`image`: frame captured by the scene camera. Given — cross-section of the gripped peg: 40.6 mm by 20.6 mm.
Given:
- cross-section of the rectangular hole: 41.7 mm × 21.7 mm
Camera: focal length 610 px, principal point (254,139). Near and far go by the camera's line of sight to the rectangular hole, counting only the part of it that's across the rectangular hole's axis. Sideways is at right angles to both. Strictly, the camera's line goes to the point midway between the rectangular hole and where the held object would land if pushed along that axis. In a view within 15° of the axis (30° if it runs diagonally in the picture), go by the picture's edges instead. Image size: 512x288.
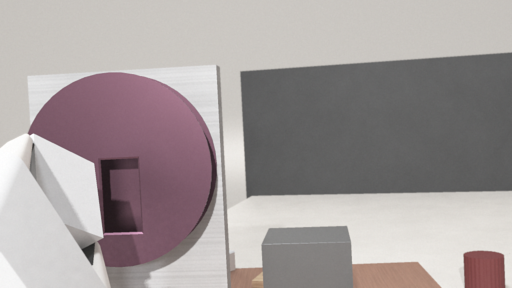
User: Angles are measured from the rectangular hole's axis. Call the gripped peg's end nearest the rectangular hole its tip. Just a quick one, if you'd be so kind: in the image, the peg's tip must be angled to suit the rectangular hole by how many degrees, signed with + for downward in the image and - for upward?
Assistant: -32°
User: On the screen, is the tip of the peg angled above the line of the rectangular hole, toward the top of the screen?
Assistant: No
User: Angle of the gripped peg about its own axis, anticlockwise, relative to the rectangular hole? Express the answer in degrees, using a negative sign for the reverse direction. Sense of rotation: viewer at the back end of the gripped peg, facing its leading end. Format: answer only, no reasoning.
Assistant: 22
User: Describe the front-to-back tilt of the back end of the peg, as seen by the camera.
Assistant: Leaning away from the camera
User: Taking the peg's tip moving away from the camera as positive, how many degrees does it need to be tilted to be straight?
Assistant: 15°
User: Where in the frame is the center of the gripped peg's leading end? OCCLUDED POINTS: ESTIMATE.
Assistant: (83,209)
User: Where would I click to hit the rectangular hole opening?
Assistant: (120,196)
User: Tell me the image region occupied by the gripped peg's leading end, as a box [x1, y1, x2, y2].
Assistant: [66, 167, 102, 252]
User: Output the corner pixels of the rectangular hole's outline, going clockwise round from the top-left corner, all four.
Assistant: (99,159), (137,158), (141,232), (104,233)
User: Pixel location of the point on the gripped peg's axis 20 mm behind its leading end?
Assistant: (52,196)
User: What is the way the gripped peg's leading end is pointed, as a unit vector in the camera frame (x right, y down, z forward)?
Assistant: [0.48, 0.37, 0.79]
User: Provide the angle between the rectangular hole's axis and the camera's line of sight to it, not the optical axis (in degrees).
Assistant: 20 degrees
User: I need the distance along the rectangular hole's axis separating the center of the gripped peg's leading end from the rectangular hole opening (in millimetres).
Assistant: 52 mm
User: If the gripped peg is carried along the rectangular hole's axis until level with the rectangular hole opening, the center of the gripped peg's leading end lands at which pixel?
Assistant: (118,195)
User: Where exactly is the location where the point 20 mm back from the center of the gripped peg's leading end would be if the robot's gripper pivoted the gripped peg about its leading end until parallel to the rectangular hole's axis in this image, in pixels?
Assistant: (66,215)
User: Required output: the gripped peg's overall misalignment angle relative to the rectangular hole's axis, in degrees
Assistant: 35 degrees
